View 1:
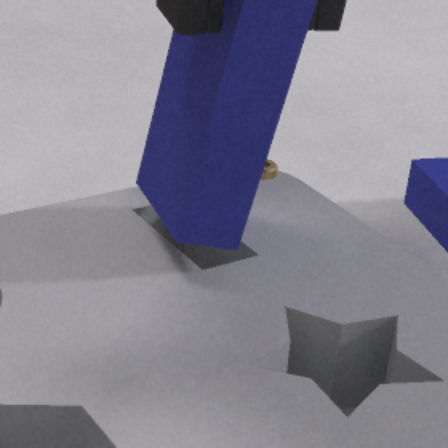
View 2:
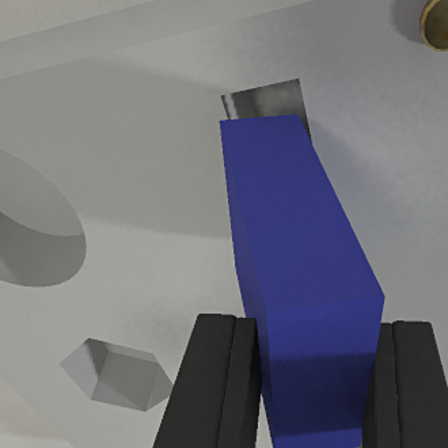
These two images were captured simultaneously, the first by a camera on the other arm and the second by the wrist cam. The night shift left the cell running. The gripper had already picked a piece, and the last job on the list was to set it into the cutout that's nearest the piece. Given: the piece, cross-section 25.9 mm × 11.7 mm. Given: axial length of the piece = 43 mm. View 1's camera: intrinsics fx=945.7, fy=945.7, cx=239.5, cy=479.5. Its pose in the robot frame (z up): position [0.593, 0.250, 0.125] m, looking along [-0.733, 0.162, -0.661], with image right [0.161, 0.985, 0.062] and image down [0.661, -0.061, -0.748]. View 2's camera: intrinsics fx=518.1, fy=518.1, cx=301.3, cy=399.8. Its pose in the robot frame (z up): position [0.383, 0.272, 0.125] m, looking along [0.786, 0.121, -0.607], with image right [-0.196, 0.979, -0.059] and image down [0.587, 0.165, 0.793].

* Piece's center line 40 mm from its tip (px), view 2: (316, 374)
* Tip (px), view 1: (184, 215)
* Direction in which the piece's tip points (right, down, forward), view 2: [-0.20, -0.76, 0.62]

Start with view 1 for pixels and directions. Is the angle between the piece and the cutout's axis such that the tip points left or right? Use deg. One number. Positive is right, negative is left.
-13.7

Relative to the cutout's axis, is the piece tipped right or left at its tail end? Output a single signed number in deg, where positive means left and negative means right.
-13.7
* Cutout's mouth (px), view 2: (281, 171)
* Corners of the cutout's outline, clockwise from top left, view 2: (220, 95), (299, 78), (330, 232), (267, 242)
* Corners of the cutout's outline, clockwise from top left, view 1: (131, 209), (185, 197), (259, 255), (202, 270)
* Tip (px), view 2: (263, 199)

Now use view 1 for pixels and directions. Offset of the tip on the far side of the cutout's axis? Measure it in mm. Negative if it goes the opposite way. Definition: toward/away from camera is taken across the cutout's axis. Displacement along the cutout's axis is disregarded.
-3

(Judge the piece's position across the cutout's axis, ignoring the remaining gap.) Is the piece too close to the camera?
Yes.
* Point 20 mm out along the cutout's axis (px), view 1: (197, 126)
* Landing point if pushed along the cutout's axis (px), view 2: (266, 184)
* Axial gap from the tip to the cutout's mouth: 5 mm
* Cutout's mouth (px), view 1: (193, 231)

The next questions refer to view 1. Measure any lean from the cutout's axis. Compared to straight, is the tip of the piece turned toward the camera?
Yes

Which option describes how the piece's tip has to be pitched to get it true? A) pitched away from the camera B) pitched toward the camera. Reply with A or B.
A
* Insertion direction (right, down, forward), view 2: [0.06, -0.79, 0.61]

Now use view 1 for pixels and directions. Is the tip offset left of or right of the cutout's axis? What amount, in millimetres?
Left, 2 mm

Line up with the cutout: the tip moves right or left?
Right
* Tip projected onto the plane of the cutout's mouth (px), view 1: (184, 239)
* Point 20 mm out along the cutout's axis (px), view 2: (269, 243)
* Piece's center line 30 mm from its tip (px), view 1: (232, 45)

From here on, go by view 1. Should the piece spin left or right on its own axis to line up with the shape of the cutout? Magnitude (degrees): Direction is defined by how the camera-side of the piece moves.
Right, 13.1 deg

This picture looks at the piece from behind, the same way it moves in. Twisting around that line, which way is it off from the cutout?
Clockwise.

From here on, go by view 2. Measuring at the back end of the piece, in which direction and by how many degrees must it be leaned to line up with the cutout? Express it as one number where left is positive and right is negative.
+14.5°

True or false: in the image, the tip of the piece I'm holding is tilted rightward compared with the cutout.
False
